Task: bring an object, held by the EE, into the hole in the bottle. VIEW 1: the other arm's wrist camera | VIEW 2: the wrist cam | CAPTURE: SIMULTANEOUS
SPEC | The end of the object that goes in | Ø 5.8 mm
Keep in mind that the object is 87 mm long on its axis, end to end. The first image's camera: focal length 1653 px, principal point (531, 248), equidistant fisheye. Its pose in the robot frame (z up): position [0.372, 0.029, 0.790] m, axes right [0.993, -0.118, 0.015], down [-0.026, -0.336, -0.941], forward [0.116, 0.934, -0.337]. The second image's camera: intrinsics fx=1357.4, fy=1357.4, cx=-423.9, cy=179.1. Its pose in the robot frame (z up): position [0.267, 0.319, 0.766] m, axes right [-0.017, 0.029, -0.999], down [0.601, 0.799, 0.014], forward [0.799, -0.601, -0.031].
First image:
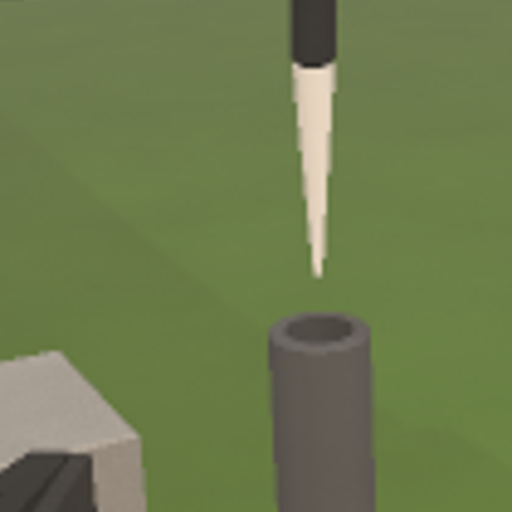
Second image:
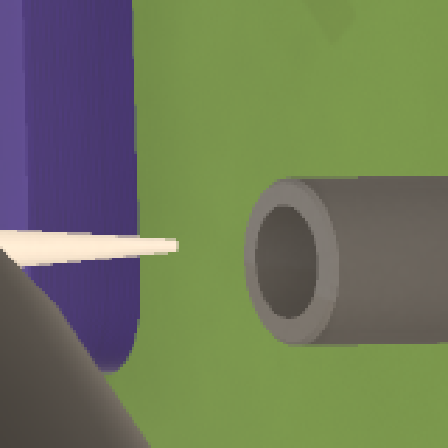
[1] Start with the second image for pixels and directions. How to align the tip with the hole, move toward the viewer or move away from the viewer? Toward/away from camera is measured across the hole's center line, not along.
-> toward
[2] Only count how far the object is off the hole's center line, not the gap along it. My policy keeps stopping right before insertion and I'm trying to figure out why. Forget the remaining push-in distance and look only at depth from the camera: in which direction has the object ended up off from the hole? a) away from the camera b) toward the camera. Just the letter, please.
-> a
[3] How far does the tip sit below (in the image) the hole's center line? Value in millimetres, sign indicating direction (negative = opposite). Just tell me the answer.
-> -1.6
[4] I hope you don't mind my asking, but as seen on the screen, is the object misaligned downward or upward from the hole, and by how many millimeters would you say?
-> Upward, 1.6 mm
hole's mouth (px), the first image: (319, 329)
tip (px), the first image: (318, 274)
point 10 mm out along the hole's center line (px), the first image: (317, 265)
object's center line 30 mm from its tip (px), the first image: (313, 69)
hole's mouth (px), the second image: (285, 261)
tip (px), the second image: (175, 245)
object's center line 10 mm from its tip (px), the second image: (67, 247)
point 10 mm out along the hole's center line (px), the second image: (176, 263)
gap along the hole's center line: 9.5 mm
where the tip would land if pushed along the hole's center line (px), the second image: (276, 244)
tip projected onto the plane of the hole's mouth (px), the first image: (320, 335)
